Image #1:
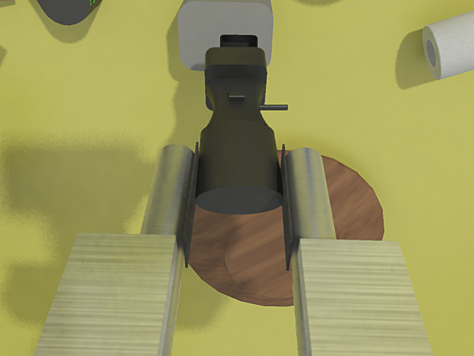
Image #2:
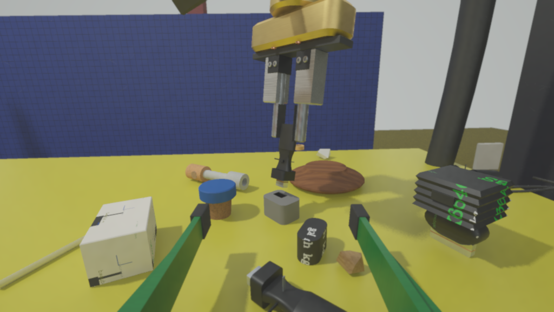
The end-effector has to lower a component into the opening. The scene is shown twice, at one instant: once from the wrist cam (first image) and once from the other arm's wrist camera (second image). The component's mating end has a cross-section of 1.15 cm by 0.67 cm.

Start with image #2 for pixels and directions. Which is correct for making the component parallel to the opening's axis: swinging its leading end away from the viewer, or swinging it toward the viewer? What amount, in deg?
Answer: 12 deg away

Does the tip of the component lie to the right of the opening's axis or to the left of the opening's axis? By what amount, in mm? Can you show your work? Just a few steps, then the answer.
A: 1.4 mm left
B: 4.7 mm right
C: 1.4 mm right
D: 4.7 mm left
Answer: Leading end at (281, 186), opening at (280, 194)
Gap along the axis ≈ 9.6 mm
Pushed straight in, it lands at (281, 195)
Its miss has a component of 1.3 px to the right
Scale that way ≈ 0.96 px/mm
Offset = 1.3 / 0.96 = 1.4 mm
=> C

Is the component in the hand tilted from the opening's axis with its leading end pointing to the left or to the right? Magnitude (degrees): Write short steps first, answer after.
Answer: Leading end at (281, 186)
50 mm back along its center line: (288, 138)
If it were straight, that would be at (280, 138)
The difference has a component of 7.6 px to the right
At about 1.0 px/mm, that's 7.6 / 1.0 = 7.6 mm
Its back end leans asin(7.6 / 50) = 9° that way, so its leading end points to the left
=> 9 deg left

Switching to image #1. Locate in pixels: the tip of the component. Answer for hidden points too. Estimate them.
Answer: (234, 57)

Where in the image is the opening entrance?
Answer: (238, 46)

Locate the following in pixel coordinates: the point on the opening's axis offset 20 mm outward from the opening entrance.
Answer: (237, 67)

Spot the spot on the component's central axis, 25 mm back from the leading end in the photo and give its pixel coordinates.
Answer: (236, 104)

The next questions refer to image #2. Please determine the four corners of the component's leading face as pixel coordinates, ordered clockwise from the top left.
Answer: (275, 185), (280, 185), (287, 187), (282, 187)

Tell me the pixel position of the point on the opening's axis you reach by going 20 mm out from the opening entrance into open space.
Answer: (280, 176)

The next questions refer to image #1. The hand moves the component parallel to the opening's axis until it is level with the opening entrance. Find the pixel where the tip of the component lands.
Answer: (234, 48)
